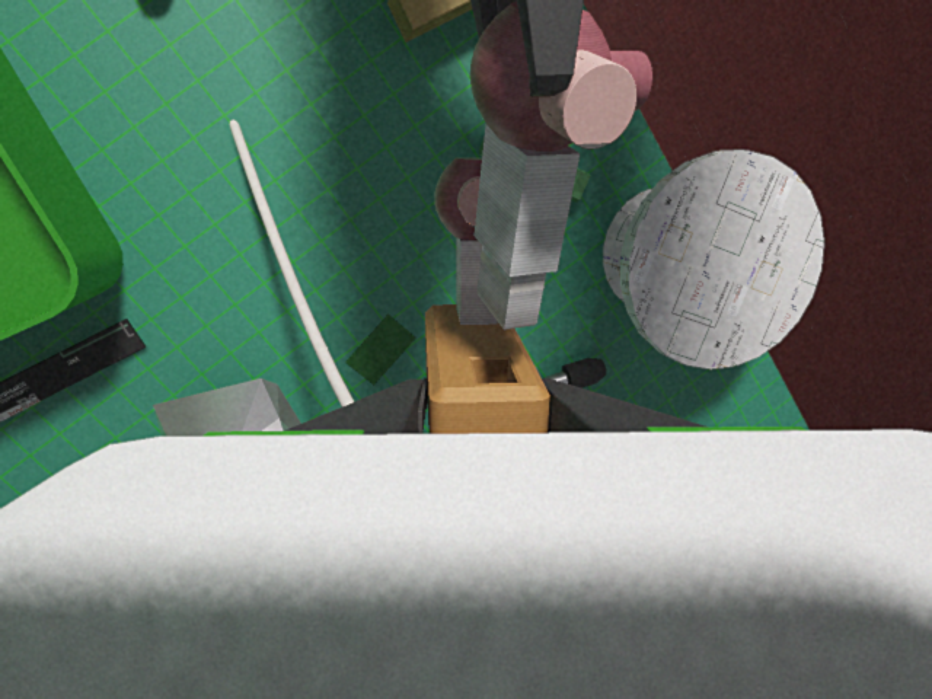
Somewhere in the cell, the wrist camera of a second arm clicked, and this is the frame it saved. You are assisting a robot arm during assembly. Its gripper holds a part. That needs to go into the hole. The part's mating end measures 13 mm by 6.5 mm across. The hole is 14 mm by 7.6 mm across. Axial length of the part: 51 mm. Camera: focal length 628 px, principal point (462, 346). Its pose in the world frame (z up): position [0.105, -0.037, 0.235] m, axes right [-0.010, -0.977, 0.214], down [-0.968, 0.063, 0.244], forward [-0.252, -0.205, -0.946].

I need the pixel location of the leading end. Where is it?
(505, 309)

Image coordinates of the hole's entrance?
(493, 369)

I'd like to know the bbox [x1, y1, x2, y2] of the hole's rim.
[471, 357, 518, 382]

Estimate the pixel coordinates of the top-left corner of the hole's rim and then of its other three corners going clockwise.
(471, 357), (508, 357), (518, 381), (478, 382)

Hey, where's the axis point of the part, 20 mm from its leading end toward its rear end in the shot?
(520, 210)

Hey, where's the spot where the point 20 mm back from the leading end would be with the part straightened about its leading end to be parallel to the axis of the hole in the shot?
(508, 201)

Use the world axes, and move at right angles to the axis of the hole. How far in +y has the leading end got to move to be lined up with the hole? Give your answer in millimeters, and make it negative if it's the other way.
1.5

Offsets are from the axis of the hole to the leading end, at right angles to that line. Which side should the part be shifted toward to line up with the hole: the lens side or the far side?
the far side

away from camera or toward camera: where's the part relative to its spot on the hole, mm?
toward camera, 1.3 mm

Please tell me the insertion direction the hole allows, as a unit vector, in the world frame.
[-1.00, 0.00, -0.06]

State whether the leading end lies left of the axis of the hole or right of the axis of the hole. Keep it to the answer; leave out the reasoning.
right

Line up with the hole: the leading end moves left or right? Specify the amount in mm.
1.9 mm left

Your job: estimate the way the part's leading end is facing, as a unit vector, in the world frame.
[-0.93, 0.02, -0.37]

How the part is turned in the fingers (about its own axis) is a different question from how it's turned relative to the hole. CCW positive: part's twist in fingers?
+20°

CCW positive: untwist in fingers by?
-20°

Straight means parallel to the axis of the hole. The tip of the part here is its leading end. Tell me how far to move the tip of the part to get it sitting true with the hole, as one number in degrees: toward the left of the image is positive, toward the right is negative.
-6°

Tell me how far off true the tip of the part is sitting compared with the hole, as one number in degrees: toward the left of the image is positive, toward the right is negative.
6°

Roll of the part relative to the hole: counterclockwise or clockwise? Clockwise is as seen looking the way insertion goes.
counterclockwise

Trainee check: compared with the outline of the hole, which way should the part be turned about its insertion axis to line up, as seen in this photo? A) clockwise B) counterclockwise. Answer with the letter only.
A

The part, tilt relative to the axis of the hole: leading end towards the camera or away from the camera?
away

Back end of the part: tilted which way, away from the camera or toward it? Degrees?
Toward the camera, 17°
